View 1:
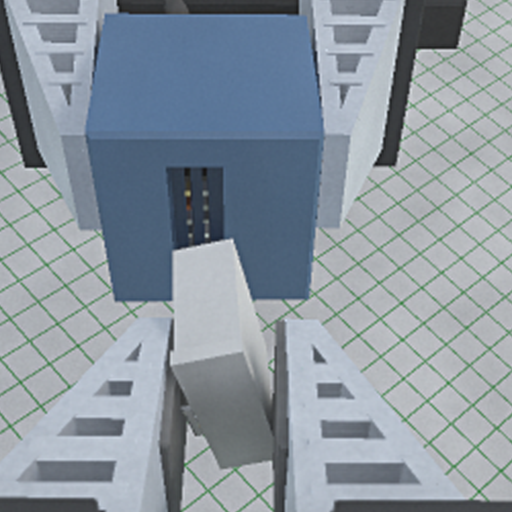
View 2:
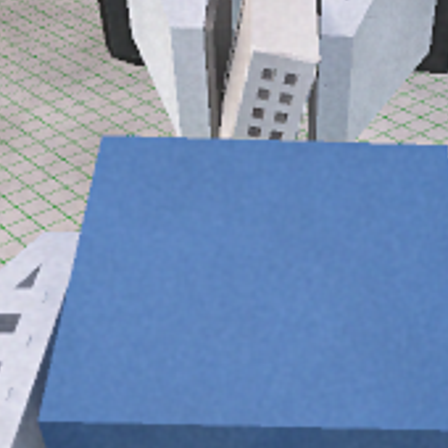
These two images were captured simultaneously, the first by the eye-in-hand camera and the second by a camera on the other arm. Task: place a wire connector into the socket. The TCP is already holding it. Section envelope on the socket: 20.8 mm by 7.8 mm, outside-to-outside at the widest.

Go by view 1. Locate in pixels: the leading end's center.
(222, 300)
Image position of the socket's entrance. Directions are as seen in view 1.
(197, 228)
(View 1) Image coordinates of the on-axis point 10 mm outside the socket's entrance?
(197, 274)
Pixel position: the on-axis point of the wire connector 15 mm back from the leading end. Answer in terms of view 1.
(228, 390)
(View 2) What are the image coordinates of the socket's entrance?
(292, 257)
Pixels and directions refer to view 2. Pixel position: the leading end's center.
(264, 134)
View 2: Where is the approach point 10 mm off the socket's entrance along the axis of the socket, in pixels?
(294, 193)
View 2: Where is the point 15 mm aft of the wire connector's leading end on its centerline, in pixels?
(264, 61)
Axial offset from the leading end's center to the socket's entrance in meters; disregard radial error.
0.0176 m
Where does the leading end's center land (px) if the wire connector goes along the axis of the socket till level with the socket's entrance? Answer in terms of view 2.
(258, 241)
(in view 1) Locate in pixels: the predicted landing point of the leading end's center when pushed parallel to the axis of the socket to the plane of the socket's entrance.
(221, 216)
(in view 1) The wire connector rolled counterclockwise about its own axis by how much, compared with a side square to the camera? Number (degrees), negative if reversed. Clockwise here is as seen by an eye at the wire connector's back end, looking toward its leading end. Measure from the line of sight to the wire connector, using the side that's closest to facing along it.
11
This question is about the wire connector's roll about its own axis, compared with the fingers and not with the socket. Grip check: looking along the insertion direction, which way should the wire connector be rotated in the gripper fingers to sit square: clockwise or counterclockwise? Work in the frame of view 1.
Clockwise
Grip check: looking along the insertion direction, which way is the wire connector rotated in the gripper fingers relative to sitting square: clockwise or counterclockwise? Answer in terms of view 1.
Counterclockwise
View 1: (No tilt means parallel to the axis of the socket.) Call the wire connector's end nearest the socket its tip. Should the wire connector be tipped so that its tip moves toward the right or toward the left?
Its tip should move toward the right.
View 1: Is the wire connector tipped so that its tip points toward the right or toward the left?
Its tip points toward the left.
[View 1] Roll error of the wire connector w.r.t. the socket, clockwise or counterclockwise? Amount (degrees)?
Counterclockwise, 13 degrees
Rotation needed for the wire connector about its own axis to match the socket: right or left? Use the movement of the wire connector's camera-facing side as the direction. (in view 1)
Right
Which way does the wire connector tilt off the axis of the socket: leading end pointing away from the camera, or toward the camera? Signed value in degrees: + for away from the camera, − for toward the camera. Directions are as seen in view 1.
-2
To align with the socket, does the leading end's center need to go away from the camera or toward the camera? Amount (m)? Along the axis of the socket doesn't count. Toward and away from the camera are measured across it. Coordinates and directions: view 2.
Away, 0.0020 m
